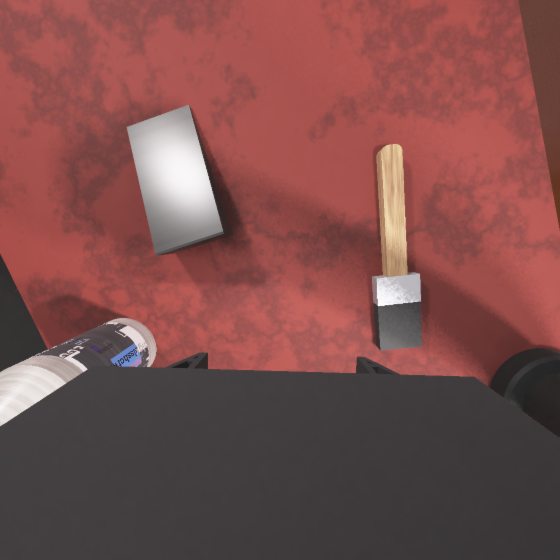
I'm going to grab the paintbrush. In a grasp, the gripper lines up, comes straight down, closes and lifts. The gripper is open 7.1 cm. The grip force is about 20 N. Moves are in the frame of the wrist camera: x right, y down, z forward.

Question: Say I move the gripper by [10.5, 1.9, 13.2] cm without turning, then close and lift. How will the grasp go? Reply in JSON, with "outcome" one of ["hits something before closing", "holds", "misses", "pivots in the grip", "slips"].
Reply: {"outcome": "holds"}

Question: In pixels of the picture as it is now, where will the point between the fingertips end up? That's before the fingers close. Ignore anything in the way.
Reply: [386, 342]

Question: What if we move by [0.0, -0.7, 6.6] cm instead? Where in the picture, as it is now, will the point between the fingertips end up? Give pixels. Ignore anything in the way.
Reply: [281, 328]

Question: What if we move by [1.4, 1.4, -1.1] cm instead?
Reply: [314, 411]

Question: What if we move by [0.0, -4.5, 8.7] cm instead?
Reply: [280, 277]

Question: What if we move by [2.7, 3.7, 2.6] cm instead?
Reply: [328, 418]

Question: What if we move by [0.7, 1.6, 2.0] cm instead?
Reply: [294, 386]

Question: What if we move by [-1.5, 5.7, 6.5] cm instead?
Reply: [260, 416]

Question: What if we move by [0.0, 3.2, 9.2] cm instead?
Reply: [280, 369]

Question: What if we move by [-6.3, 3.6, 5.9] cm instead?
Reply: [192, 391]
